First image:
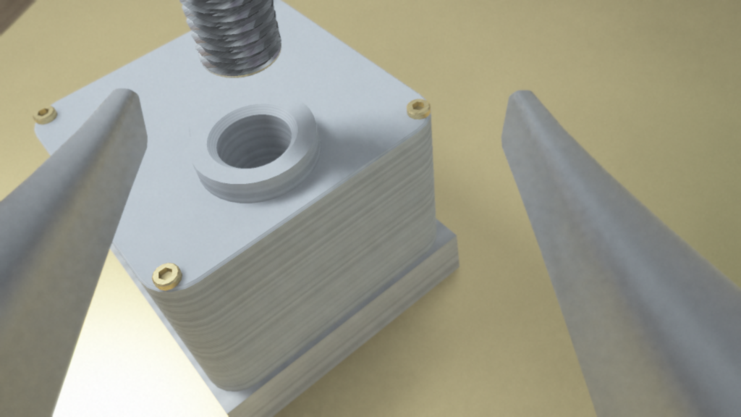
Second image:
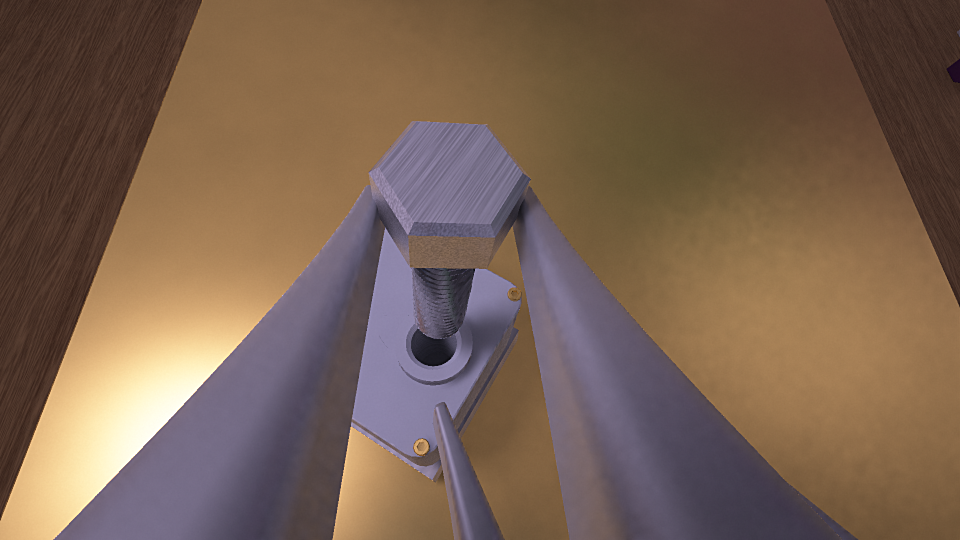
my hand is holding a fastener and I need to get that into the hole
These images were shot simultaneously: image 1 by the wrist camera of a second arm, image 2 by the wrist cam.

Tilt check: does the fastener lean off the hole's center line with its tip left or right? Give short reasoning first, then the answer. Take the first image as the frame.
Tip at x=241, y=52
10 mm back along its center line: x=231, y=16
If it were straight, that would be at x=229, y=15
The difference has a component of 1.8 px right
At about 4.53 px/mm, that's 1.8 / 4.53 = 0.4 mm
Its back end leans asin(0.4 / 10) = 2° that way, so its tip points left
=> left

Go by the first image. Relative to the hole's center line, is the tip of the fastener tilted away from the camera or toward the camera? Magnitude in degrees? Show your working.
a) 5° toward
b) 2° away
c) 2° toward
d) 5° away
Tip at x=241, y=52
10 mm back along its center line: x=231, y=16
If it were straight, that would be at x=229, y=15
The difference has a component of 1.0 px toward the camera
At about 2.5 px/mm, that's 1.0 / 2.5 = 0.4 mm
Its back end leans asin(0.4 / 10) = 2° that way, so its tip points away from the camera
=> b
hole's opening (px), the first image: x=252, y=135
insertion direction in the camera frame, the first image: [0.11, 0.63, 0.77]
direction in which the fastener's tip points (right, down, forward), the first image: [0.06, 0.61, 0.79]
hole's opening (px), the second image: x=433, y=342
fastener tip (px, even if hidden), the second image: x=439, y=315
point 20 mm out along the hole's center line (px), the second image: x=432, y=326
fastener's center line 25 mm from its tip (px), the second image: x=441, y=289
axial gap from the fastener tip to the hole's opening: 25.2 mm
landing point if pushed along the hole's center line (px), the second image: x=440, y=336
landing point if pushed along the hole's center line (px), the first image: x=266, y=130
